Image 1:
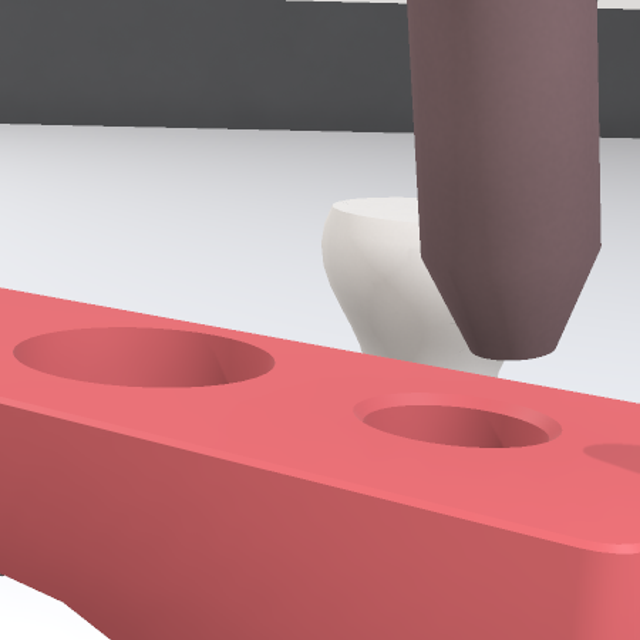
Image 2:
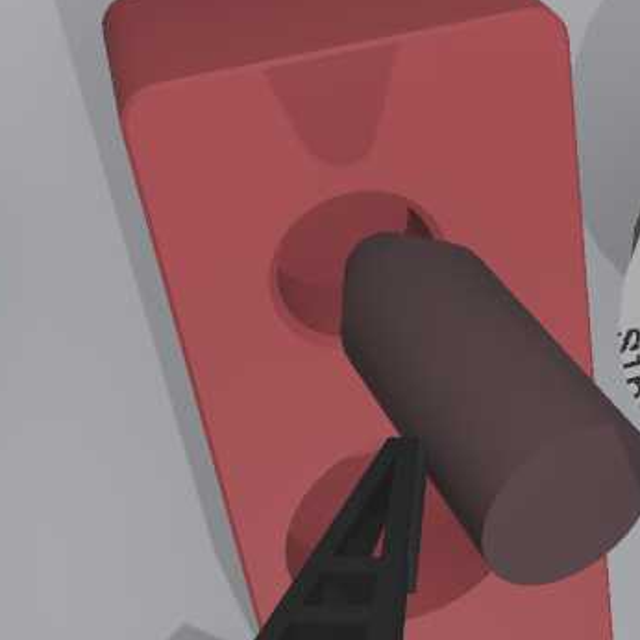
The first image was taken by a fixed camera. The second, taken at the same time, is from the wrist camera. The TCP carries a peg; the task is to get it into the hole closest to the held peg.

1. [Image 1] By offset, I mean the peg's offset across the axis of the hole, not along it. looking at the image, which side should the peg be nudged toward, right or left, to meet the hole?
left
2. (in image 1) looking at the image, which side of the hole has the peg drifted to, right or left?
right
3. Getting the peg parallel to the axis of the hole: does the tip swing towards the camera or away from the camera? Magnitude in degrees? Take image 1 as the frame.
Towards, 6°
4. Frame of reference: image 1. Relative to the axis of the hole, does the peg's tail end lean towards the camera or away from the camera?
Towards
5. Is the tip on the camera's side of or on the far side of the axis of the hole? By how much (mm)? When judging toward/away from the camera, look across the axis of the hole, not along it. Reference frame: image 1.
Camera's side, 4 mm
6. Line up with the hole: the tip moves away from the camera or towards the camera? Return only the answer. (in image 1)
Away
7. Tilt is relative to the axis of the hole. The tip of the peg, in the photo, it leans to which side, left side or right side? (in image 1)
right
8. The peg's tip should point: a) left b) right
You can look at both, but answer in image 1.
a
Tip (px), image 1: (512, 347)
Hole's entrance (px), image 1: (455, 418)
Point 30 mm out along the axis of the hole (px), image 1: (475, 204)
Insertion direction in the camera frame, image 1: [-0.02, 0.97, 0.22]
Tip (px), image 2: (380, 264)
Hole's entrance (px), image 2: (360, 272)
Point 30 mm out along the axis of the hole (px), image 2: (411, 378)
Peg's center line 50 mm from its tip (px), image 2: (549, 478)
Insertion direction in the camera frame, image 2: [-0.37, -0.45, 0.82]
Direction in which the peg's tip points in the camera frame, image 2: [-0.50, -0.47, 0.73]
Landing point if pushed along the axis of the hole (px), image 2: (361, 228)
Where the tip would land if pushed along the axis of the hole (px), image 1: (504, 431)
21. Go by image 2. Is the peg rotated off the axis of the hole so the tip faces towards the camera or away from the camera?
Towards
